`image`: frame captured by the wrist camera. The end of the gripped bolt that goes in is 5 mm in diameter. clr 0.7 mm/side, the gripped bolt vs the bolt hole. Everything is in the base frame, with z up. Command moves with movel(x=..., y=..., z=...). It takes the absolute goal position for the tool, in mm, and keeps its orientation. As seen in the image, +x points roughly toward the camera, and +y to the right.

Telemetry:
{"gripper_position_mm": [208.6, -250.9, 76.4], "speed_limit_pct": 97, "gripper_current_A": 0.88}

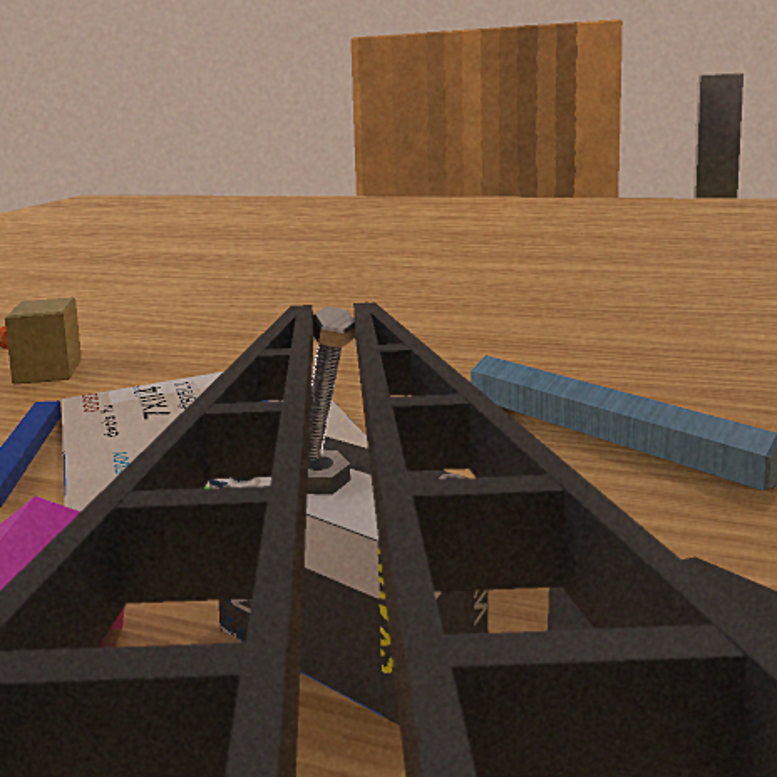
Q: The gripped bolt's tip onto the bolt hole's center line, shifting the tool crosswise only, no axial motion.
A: movel(x=207.8, y=-249.3, z=76.4)
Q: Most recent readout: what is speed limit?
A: 97%
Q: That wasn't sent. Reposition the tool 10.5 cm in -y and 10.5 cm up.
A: movel(x=208.6, y=-355.9, z=181.4)
